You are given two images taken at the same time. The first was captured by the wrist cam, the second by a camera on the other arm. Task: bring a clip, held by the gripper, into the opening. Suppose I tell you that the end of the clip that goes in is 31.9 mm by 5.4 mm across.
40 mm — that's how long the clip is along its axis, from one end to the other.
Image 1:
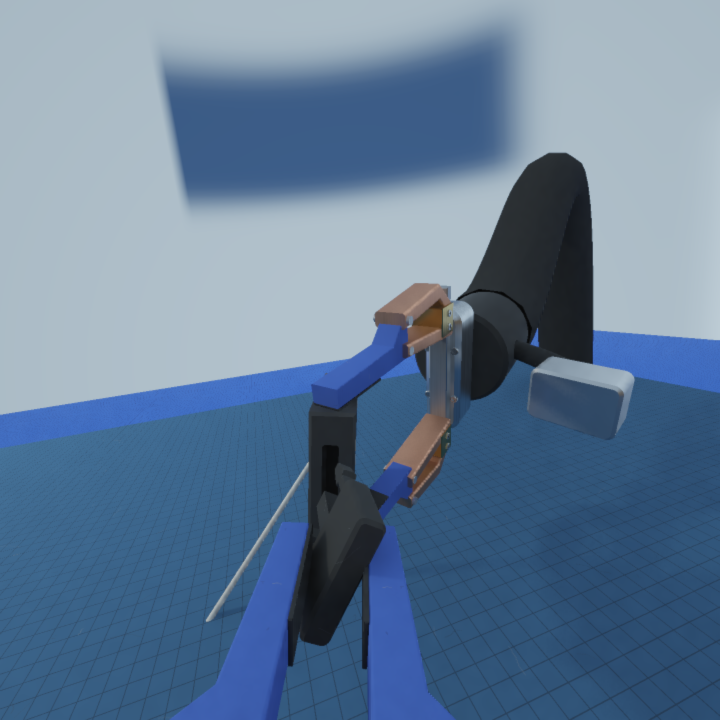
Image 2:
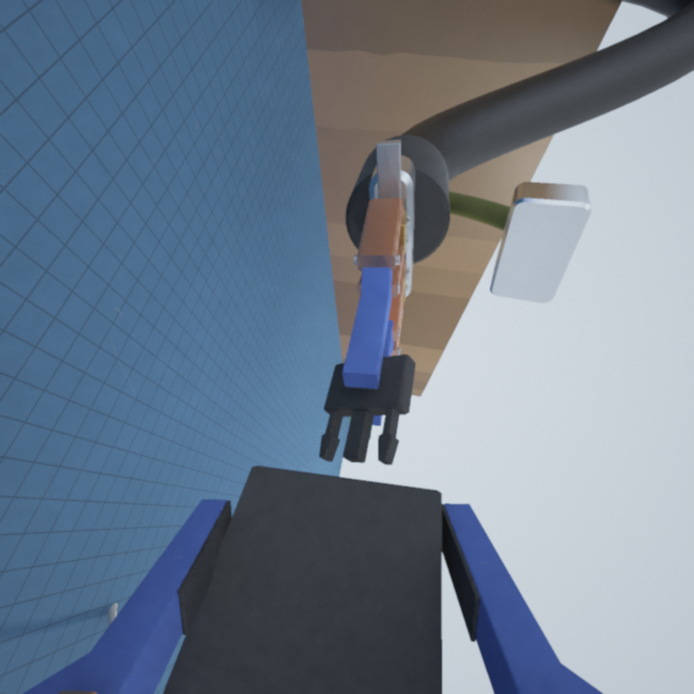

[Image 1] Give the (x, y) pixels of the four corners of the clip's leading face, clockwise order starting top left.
(338, 462), (351, 467), (316, 537), (302, 532)
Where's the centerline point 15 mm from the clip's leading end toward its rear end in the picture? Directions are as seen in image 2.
(361, 420)
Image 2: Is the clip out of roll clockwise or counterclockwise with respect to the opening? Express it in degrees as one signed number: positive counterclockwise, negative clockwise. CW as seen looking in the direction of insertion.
-25
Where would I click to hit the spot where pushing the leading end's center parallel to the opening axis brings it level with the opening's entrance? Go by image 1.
(329, 485)
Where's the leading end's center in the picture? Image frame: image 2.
(353, 460)
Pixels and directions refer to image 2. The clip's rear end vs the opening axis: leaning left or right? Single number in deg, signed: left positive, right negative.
-1
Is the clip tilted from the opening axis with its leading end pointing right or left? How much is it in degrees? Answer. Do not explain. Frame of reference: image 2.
1° left
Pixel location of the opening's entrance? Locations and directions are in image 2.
(349, 488)
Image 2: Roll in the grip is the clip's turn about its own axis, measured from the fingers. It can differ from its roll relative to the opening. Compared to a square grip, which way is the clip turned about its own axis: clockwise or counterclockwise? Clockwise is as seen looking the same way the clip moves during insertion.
Clockwise
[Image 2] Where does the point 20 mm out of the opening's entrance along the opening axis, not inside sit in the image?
(359, 435)
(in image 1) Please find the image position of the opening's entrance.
(329, 484)
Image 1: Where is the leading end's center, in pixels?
(327, 500)
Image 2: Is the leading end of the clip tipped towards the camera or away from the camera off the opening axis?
Away
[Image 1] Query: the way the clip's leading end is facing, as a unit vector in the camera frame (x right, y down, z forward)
[-0.19, -0.15, 0.97]
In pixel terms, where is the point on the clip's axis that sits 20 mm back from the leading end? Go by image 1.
(333, 535)
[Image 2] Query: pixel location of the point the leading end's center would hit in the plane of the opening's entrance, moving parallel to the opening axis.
(348, 488)
